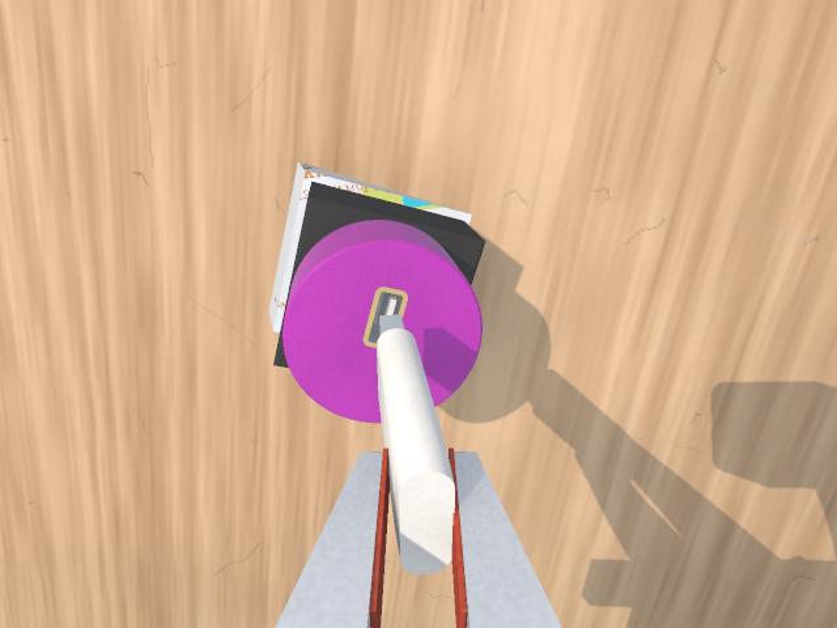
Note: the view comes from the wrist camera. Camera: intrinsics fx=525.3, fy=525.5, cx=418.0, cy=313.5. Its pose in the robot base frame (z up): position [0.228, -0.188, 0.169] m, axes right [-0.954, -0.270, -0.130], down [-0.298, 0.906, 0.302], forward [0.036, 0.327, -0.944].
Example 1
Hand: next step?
Tilt the gripped part's rear end 2° toward the viewer, pivoting on its tip. Turn it 16° clockwise, as seen from its rear end. Then slide it straight in.

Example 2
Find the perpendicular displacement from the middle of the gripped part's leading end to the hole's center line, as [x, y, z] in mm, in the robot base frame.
[0.0, 0.2, 0.0]

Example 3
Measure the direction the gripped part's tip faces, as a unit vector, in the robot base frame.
[0.29, -0.04, -0.96]

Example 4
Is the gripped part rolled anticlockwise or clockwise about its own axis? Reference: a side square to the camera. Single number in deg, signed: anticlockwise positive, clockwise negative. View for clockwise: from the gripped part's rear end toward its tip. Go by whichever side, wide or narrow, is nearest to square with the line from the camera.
-9

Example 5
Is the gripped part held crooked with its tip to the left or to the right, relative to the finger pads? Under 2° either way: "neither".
Left

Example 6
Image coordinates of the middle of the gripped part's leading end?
[390, 340]

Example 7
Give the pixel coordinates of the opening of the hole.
[385, 319]

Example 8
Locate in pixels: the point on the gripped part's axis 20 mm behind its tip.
[401, 393]

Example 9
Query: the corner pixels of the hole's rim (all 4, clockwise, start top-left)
[381, 291], [403, 296], [389, 345], [367, 341]

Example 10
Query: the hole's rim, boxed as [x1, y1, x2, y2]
[367, 291, 403, 345]

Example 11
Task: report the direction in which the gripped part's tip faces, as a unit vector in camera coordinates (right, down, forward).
[-0.14, -0.41, 0.90]

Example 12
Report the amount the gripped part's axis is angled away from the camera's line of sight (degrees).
28

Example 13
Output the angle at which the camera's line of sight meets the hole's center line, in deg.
23

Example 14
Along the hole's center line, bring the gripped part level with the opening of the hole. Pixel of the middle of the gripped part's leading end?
[385, 318]

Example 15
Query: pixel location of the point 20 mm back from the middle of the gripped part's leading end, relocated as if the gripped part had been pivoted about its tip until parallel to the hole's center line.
[402, 388]

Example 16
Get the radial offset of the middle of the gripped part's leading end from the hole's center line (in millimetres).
0.2
